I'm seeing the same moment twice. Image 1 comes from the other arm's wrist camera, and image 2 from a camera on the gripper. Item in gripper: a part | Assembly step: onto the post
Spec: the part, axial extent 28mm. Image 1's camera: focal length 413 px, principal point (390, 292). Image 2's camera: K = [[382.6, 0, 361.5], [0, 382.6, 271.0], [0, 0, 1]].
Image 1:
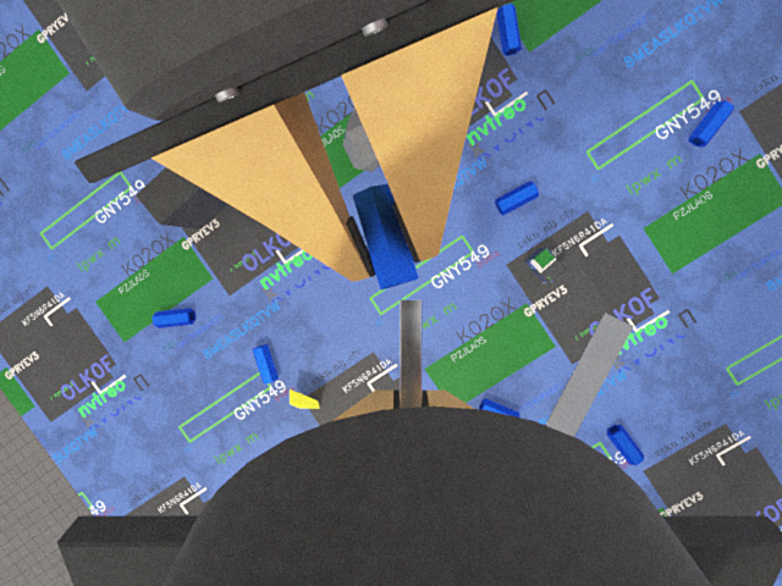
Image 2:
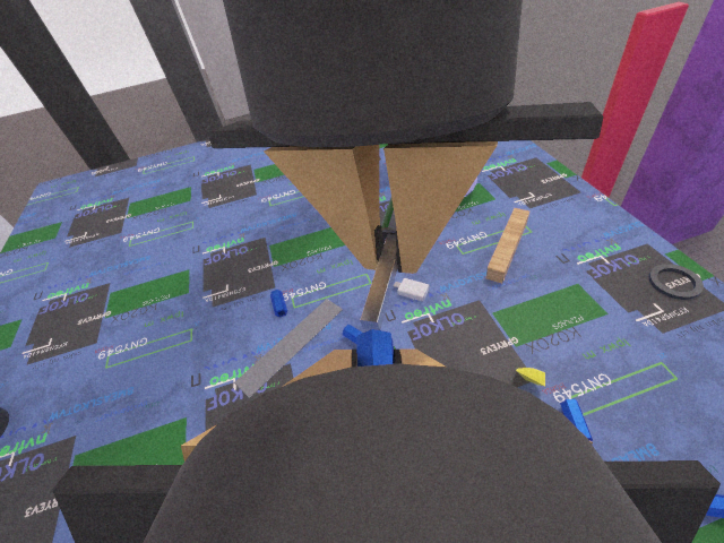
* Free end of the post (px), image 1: (410, 300)
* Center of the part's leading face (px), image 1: (399, 284)
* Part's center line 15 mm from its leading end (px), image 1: (385, 235)
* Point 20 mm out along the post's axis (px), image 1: (410, 231)
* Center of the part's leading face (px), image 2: (375, 338)
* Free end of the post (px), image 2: (370, 325)
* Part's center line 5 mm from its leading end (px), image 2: (375, 351)
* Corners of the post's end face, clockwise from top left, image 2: (359, 319), (377, 322), (380, 331), (363, 329)
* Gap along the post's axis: 4.5 mm
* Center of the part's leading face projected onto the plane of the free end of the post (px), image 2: (378, 326)
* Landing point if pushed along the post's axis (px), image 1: (399, 300)

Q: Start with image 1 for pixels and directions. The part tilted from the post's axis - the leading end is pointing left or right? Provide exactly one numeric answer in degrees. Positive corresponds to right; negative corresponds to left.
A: 17

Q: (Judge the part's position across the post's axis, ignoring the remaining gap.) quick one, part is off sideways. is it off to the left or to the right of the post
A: to the left

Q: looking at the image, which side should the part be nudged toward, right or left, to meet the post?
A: right
